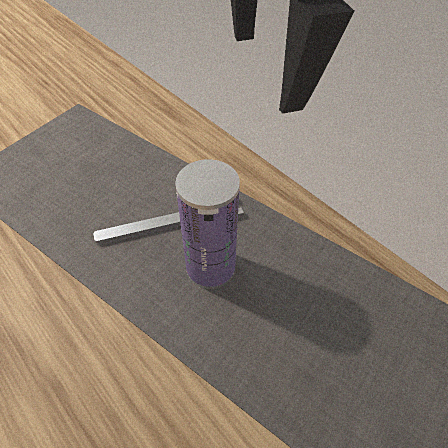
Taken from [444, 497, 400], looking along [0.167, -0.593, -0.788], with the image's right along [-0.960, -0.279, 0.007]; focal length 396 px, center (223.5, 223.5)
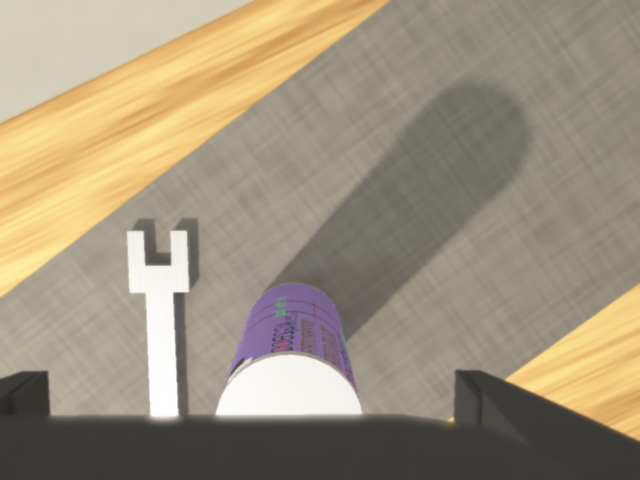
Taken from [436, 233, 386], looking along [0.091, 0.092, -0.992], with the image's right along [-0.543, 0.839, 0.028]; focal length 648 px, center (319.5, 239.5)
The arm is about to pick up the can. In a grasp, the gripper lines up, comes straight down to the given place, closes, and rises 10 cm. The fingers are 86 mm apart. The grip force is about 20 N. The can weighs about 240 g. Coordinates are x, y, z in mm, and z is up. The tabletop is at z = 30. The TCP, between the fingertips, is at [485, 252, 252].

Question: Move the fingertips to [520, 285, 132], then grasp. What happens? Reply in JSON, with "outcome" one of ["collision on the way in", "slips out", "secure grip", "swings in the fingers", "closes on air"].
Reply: {"outcome": "secure grip"}
